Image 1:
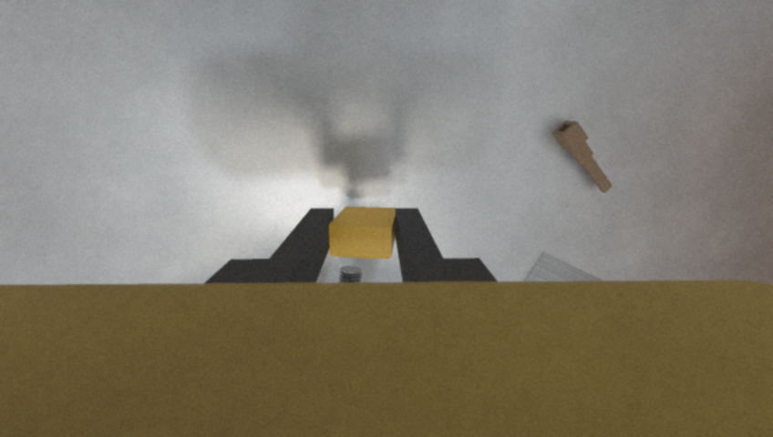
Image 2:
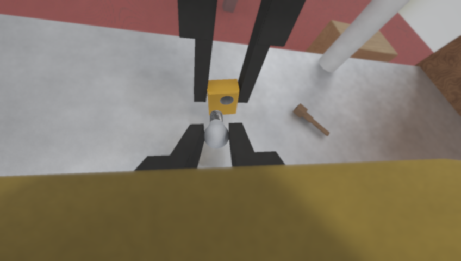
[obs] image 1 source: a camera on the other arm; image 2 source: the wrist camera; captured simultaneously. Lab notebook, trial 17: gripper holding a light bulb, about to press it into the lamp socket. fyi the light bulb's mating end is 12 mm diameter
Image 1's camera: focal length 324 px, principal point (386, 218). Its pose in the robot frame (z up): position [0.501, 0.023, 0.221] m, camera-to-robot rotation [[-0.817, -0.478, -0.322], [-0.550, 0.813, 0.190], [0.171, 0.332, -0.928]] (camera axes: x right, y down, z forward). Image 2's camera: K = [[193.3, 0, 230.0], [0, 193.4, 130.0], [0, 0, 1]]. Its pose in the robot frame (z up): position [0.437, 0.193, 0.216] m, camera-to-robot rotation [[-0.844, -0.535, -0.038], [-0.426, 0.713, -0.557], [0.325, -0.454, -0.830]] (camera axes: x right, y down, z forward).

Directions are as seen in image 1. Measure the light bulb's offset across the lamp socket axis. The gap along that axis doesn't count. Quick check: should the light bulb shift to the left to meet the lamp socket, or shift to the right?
It should shift to the right.

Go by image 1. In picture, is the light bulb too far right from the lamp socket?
No

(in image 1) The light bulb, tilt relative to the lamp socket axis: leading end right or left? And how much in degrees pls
6 degrees right

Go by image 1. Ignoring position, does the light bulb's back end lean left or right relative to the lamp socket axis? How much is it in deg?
6 degrees left

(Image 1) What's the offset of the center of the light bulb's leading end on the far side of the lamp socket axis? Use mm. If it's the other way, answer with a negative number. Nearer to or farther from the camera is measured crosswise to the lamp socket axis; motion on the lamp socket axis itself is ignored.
6

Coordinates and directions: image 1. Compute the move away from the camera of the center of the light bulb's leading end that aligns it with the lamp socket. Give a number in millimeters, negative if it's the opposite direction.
-6

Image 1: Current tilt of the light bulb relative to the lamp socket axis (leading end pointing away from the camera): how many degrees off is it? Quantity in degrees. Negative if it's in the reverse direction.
8

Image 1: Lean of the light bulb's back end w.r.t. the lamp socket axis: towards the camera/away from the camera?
Towards
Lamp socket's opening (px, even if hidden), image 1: (370, 250)
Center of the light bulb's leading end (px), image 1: (351, 268)
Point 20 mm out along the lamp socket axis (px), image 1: (371, 286)
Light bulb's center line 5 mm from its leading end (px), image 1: (350, 277)
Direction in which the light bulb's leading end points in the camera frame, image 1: [0.09, -0.99, -0.13]
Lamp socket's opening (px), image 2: (226, 100)
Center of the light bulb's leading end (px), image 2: (216, 114)
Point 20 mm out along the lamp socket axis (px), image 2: (229, 117)
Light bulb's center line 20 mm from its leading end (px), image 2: (216, 130)
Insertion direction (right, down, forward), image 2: [-0.12, -0.86, 0.50]
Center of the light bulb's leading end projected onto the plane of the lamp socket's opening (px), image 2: (215, 103)
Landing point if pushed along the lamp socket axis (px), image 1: (350, 246)

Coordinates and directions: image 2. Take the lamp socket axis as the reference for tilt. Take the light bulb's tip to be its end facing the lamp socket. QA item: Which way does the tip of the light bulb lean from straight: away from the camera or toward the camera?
The tip leans 10° away from the camera.

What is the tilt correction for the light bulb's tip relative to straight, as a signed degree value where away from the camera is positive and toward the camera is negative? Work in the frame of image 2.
-10°
